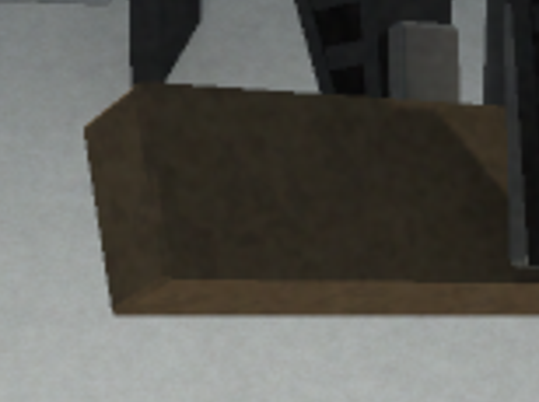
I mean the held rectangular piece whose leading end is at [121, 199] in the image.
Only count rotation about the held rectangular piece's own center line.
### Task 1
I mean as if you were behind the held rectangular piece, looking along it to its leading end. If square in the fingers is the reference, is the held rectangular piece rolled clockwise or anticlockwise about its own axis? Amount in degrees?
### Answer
clockwise, 16.9°
